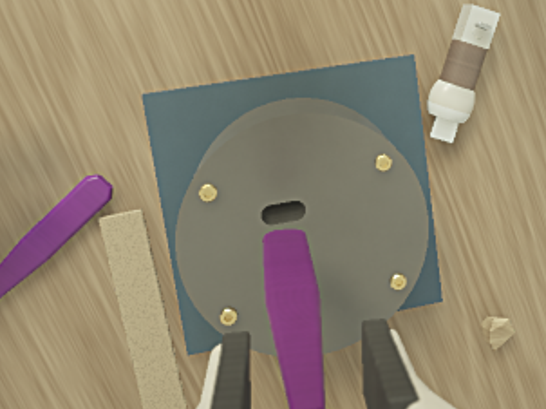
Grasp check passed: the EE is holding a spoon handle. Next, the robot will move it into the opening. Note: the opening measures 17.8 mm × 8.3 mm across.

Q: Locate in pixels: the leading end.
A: (284, 233)
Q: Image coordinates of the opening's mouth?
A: (283, 212)
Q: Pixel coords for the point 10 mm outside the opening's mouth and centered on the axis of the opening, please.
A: (283, 223)
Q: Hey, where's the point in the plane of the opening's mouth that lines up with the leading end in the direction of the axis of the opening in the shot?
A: (282, 207)
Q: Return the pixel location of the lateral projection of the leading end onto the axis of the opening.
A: (284, 240)
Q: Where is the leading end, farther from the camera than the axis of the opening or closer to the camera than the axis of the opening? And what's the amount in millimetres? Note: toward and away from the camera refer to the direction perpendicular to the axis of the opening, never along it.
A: 2.3 mm closer
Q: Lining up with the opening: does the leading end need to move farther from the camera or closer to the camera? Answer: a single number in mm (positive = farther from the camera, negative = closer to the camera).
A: +2.3
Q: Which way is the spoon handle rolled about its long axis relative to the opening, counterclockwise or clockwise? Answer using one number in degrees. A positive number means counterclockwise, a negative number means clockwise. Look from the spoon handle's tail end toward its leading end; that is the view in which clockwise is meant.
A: -7
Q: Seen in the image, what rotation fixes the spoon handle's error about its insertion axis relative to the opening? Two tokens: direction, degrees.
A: anticlockwise 7
